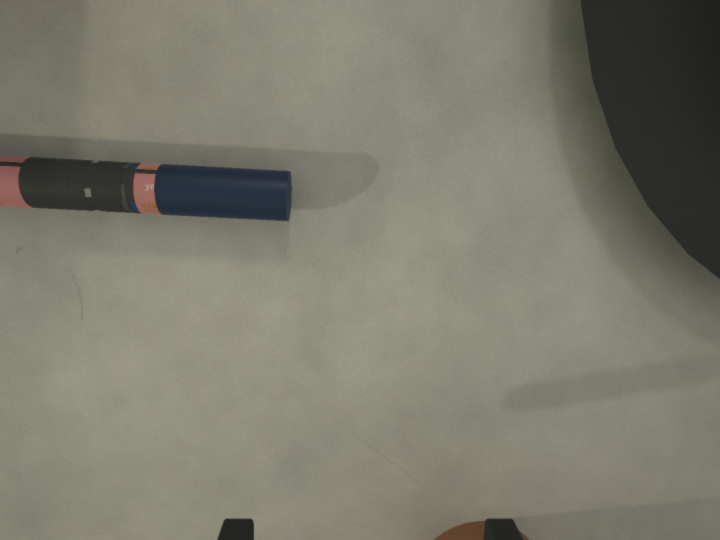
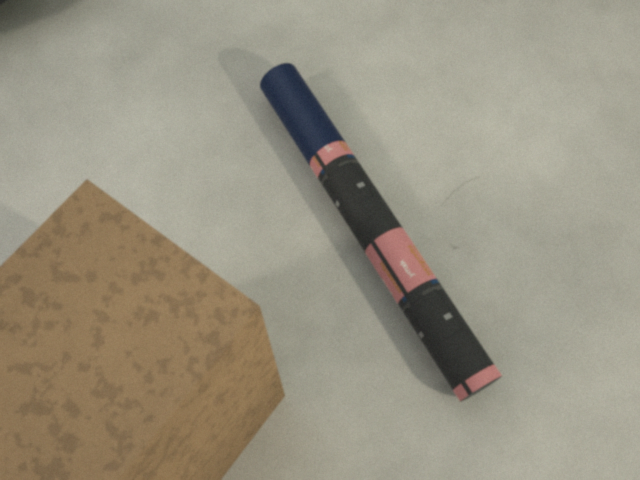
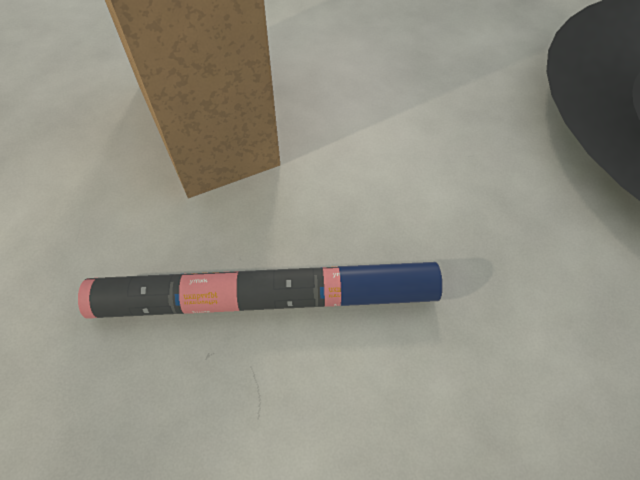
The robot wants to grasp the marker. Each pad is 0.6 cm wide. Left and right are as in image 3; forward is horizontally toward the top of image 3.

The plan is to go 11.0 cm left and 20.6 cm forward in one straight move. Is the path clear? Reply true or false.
false
